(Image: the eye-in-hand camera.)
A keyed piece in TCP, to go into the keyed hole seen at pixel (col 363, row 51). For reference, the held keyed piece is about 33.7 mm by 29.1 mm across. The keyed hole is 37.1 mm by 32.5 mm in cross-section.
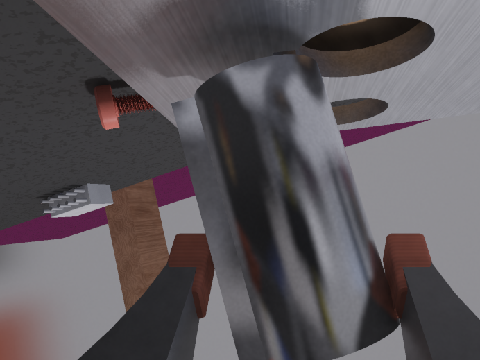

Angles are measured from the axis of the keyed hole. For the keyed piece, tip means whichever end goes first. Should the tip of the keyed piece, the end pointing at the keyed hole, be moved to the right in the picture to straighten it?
Yes

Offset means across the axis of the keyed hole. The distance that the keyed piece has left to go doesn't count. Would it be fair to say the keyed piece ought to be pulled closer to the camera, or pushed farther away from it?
pushed

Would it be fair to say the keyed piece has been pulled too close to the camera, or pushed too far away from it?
pulled

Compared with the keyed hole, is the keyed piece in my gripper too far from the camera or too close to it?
It's too close to the camera.

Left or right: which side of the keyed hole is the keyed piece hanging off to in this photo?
left
